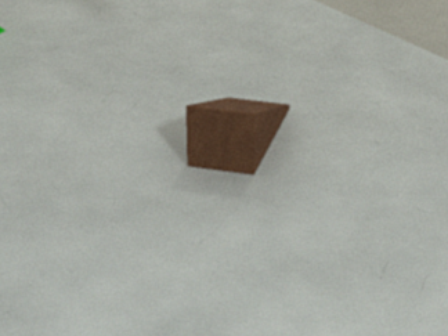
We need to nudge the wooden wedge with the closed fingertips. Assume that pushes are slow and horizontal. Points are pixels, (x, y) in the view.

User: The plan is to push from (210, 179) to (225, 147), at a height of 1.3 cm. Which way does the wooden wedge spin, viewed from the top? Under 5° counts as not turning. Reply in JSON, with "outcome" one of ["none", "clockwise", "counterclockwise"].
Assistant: {"outcome": "none"}
